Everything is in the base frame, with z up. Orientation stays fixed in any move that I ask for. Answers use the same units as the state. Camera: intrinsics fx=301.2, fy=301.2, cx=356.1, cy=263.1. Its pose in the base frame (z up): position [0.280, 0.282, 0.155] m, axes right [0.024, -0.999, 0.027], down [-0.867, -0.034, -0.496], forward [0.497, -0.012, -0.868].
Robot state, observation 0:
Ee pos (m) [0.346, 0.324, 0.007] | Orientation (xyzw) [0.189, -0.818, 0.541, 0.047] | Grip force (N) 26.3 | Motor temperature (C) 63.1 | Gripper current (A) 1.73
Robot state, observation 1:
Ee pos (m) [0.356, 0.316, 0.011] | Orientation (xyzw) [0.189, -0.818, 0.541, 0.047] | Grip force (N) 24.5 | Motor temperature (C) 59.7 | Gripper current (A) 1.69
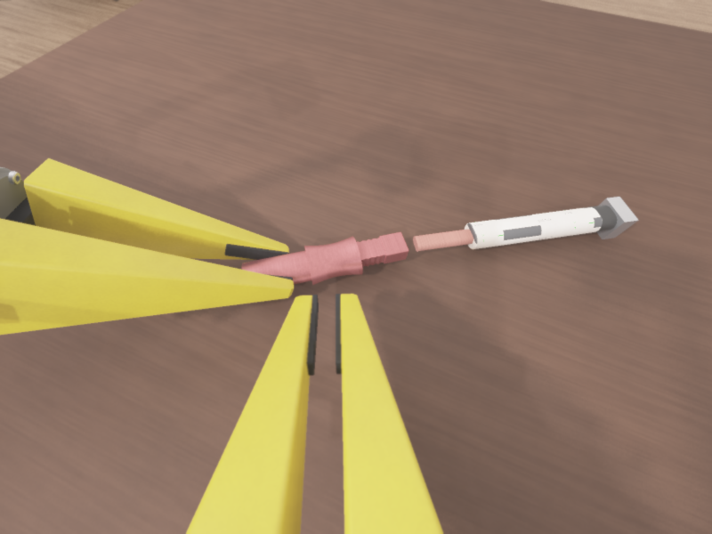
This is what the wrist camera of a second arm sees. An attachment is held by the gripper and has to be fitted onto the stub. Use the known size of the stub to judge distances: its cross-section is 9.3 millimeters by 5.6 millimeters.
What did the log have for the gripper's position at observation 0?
[0.346, 0.324, 0.007]
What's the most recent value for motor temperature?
59.7 C
